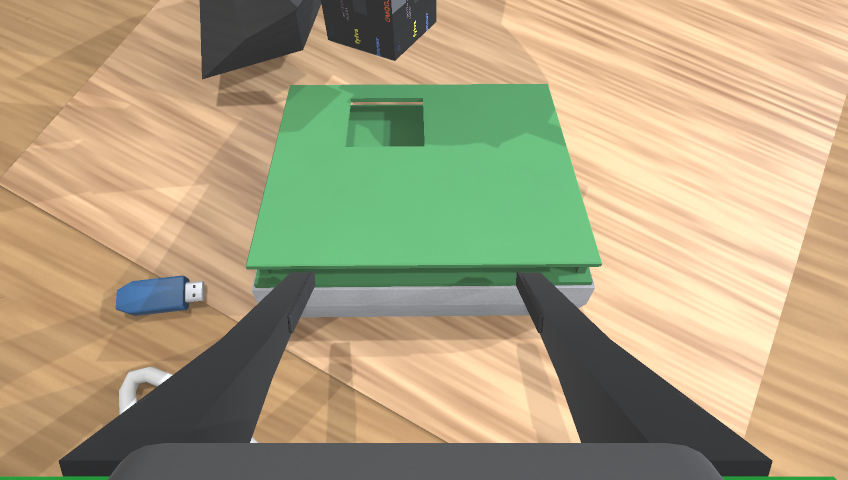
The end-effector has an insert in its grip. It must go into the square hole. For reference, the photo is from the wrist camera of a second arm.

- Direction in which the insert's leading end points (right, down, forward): [0.03, 0.62, 0.79]
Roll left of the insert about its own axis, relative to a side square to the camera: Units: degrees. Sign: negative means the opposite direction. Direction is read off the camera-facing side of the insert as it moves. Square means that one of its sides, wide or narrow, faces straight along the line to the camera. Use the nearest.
35
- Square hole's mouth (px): (385, 121)
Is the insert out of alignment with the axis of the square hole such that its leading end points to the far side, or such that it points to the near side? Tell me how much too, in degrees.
0°
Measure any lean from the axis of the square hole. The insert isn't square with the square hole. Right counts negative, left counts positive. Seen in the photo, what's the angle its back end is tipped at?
2°
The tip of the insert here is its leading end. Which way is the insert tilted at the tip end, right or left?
Right
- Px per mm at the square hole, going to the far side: 1.5
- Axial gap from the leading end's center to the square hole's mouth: 29 mm
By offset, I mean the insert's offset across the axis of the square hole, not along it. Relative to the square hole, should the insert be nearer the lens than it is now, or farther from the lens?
Nearer
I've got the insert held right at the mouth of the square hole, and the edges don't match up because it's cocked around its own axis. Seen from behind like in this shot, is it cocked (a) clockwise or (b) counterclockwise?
a
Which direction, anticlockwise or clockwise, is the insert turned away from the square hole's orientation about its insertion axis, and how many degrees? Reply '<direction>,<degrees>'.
clockwise,31
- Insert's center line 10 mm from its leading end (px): (381, 8)
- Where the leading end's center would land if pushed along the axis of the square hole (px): (386, 94)
